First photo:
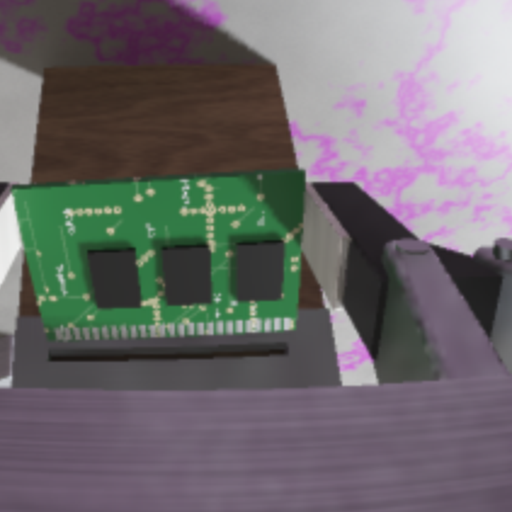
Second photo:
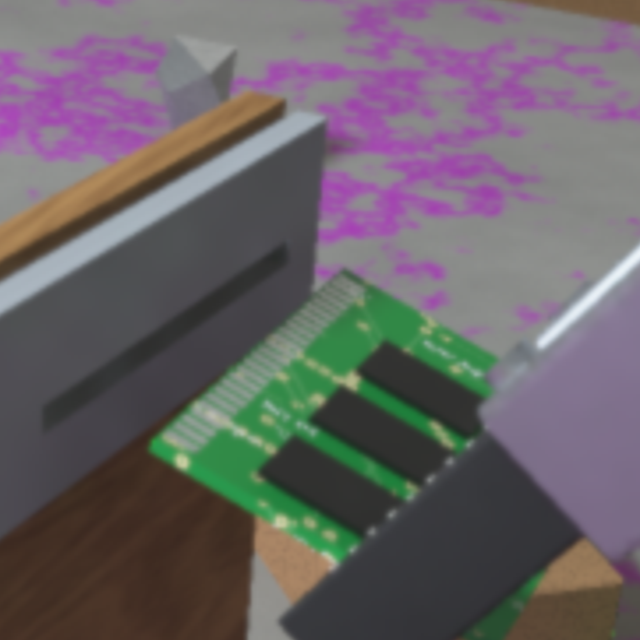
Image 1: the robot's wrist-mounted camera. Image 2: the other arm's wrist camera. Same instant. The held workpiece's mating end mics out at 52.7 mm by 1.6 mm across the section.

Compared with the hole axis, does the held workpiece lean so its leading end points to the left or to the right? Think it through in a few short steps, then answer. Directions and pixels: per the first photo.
Leading end at (170, 334)
30 mm back along its center line: (160, 219)
If it were straight, that would be at (175, 260)
The difference has a component of 18.1 px to the left
At about 5.62 px/mm, that's 18.1 / 5.62 = 3.2 mm
Its back end leans asin(3.2 / 30) = 6° that way, so its leading end points to the right
=> right
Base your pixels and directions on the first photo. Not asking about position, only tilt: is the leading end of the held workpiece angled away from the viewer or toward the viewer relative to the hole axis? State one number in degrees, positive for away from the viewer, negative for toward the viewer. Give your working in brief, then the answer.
Leading end at (170, 334)
30 mm back along its center line: (160, 219)
If it were straight, that would be at (175, 260)
The difference has a component of 45.3 px away from the viewer
At about 4.69 px/mm, that's 45.3 / 4.69 = 9.7 mm
Its back end leans asin(9.7 / 30) = 19° that way, so its leading end points toward the viewer
=> -19
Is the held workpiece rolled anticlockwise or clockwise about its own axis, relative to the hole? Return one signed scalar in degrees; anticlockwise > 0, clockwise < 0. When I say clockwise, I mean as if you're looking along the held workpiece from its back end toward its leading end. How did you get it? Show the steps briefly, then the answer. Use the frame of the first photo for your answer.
Across its leading end, its midline runs from (51, 339) to (292, 328)
Matched to the hole, that would run from (51, 342) to (291, 325)
So it's rolled about 2° clockwise
=> -2
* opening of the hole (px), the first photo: (169, 353)
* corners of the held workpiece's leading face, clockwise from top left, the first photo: (52, 336), (291, 325), (292, 330), (51, 341)
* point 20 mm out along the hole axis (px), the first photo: (171, 312)
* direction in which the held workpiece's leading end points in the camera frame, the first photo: [0.08, 0.82, 0.57]
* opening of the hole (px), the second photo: (177, 328)
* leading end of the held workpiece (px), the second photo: (255, 350)
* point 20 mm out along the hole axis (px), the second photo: (341, 373)
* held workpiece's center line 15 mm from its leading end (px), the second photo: (373, 420)
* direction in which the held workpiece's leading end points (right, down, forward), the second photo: [-0.84, -0.52, 0.12]
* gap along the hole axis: 9.7 mm
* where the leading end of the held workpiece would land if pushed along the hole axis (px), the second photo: (176, 328)
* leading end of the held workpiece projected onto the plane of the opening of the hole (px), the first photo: (169, 353)
